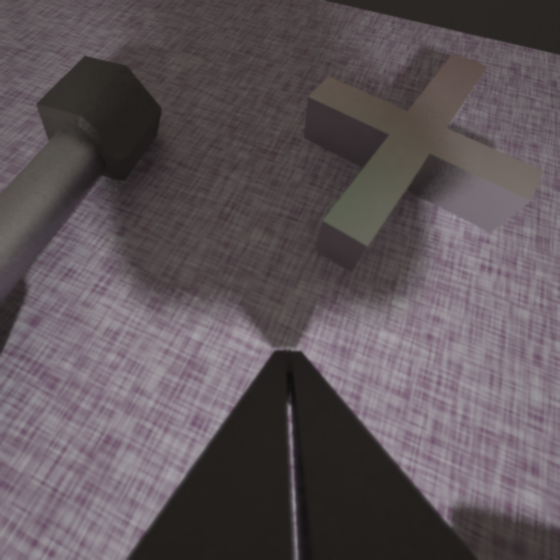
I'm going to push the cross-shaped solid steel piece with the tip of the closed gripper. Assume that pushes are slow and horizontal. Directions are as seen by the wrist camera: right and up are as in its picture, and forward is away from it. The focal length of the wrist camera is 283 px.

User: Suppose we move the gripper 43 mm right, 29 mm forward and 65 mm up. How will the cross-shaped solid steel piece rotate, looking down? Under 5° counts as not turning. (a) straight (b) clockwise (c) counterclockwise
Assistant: a
